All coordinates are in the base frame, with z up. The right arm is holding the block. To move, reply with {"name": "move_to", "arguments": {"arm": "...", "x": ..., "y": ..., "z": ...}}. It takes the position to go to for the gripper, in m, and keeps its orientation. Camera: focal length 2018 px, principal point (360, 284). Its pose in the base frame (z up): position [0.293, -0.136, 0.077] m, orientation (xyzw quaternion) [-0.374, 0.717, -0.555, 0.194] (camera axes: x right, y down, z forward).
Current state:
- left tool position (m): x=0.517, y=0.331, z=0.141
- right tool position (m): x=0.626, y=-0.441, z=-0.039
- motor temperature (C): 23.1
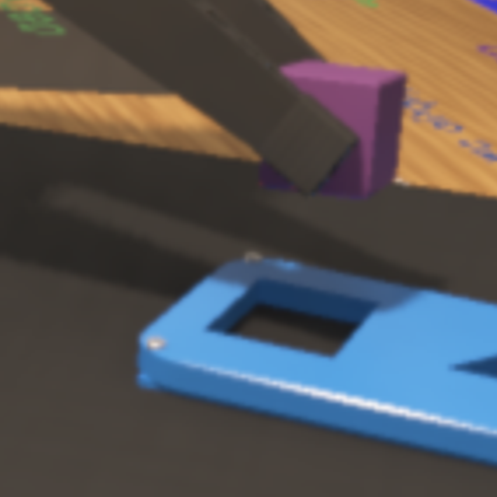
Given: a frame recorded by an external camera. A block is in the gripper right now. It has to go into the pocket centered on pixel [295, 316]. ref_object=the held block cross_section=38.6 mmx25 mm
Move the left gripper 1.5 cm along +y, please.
{"name": "move_to", "arguments": {"arm": "left", "x": 0.517, "y": 0.346, "z": 0.141}}
